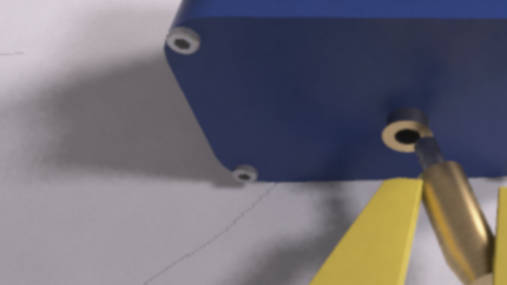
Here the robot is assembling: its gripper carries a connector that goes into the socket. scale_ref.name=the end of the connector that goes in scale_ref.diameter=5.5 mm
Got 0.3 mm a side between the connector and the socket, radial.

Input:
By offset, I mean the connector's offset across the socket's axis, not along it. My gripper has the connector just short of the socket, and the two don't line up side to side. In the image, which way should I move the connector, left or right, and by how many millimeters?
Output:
Left, 3.8 mm
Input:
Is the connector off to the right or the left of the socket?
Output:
It's off to the right.
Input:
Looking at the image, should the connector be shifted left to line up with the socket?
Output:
Yes
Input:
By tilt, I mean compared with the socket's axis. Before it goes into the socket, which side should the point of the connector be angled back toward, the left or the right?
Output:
It should be angled back toward the right.
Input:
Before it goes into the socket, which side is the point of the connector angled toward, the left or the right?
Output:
It's angled toward the left.
